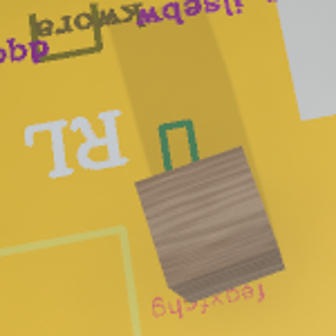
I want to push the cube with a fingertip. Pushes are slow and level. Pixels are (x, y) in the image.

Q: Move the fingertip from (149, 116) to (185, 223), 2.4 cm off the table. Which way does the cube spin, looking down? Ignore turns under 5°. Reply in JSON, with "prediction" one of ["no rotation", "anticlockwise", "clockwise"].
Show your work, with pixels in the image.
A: In the image, it goes mostly down.
The center of mass is at (215, 228). Projected to the push's height, it's at (209, 220).
The push's line passes left of the center of mass.
Pushing down, left of the center of mass, turns it counterclockwise.
Answer: {"prediction": "anticlockwise"}
